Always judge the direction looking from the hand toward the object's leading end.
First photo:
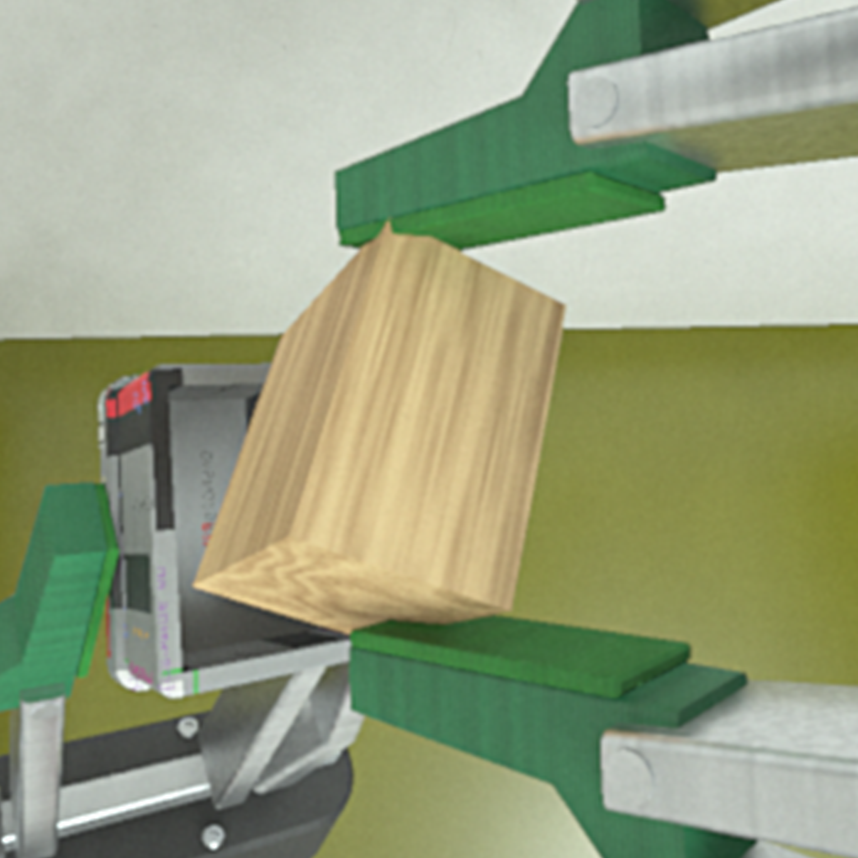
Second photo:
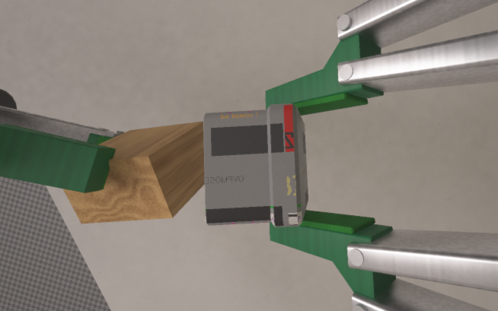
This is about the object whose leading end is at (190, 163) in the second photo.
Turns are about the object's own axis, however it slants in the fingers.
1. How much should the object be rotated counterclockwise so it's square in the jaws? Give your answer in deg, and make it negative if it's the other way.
24
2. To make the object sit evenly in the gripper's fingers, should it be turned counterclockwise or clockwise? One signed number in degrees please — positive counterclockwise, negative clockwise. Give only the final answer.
24
